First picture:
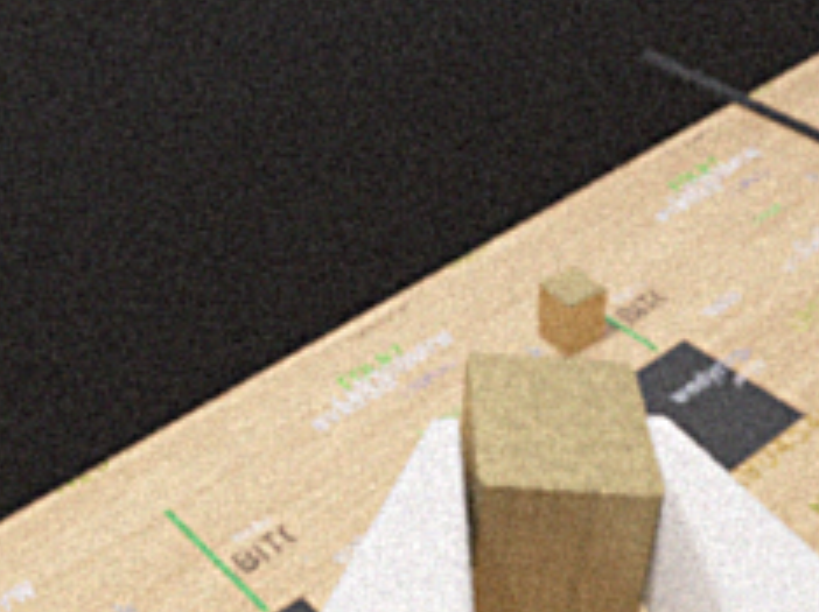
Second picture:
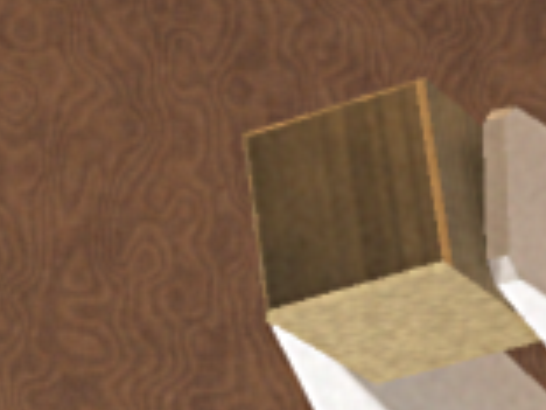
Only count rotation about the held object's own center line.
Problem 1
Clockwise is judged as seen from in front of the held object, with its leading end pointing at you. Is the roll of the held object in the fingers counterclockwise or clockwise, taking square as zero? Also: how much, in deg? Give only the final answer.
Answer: 4.6 degrees counterclockwise

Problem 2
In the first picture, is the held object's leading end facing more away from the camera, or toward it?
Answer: away

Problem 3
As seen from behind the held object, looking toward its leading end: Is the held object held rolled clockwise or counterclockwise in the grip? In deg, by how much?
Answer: 4.6 degrees clockwise
